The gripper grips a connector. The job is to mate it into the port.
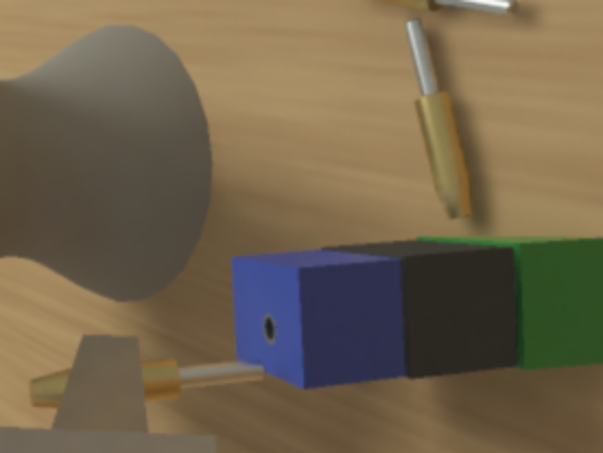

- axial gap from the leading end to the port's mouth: 3.8 mm
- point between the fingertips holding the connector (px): (109, 373)
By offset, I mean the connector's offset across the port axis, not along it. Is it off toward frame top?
No
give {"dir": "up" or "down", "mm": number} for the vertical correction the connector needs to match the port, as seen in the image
{"dir": "up", "mm": 7.6}
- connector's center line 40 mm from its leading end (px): (60, 390)
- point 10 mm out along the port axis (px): (222, 333)
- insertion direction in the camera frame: [0.97, -0.07, 0.24]
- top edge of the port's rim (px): (268, 317)
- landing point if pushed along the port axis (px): (280, 366)
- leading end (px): (262, 368)
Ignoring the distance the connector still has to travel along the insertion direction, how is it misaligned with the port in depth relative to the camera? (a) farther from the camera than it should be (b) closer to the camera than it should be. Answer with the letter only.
b
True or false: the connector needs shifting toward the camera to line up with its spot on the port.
False
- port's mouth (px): (269, 328)
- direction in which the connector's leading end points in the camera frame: [0.97, -0.06, 0.24]
